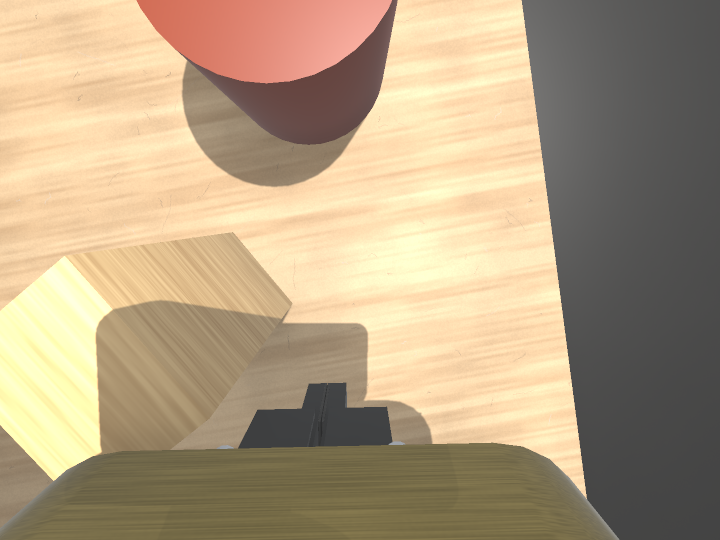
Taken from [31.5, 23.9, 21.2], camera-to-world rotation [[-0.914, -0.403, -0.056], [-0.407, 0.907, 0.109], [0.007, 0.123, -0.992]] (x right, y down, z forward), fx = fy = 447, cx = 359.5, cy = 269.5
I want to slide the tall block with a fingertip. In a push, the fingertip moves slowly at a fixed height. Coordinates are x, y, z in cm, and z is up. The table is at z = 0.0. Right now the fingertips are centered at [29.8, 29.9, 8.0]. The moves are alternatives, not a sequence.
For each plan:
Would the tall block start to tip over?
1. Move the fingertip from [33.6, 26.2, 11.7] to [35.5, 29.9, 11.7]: Yes.
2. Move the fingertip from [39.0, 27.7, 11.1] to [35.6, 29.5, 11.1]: Yes.
